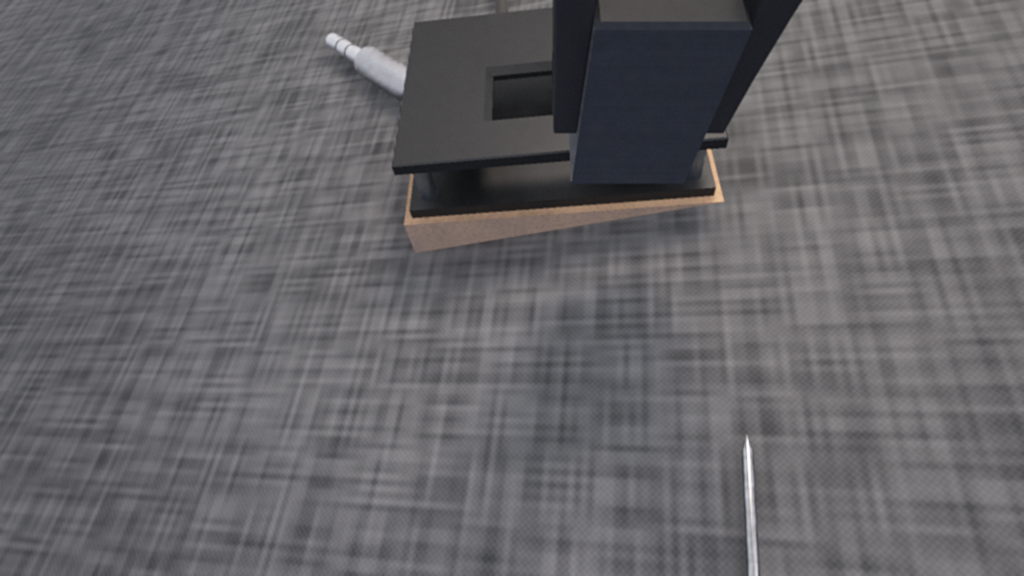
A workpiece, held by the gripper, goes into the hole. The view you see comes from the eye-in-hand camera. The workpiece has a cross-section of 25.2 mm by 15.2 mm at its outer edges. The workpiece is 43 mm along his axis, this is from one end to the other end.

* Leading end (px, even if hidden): [624, 158]
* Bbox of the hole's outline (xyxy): [490, 60, 598, 115]
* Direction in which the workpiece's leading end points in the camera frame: [0.00, 0.43, 0.90]
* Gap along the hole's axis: 7 mm
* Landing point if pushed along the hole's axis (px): [622, 179]
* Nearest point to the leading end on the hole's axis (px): [541, 65]
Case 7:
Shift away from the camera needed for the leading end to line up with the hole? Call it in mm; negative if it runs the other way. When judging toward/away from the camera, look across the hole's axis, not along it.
35
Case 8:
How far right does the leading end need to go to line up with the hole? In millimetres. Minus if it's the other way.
-20
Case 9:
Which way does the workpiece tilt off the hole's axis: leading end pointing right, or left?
Left
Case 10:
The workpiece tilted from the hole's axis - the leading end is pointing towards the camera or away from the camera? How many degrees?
Away, 7°
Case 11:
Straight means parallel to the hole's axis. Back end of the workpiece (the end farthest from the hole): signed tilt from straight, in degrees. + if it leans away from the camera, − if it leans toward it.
-7°
